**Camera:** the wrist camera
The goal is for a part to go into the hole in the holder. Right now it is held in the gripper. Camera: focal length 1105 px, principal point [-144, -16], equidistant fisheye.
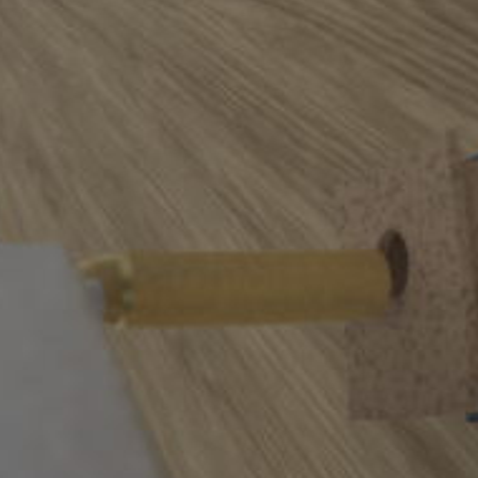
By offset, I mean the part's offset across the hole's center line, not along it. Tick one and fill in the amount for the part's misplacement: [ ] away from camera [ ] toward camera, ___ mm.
Toward camera, 3.1 mm
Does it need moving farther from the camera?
Yes.
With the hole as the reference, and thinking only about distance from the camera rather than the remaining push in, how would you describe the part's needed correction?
Further from the camera
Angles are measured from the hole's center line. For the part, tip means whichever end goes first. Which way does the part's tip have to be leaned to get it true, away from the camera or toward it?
Toward
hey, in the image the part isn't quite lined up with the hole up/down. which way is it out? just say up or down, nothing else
down
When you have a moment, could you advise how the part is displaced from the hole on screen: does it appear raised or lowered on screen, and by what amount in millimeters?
Lowered, 2.5 mm
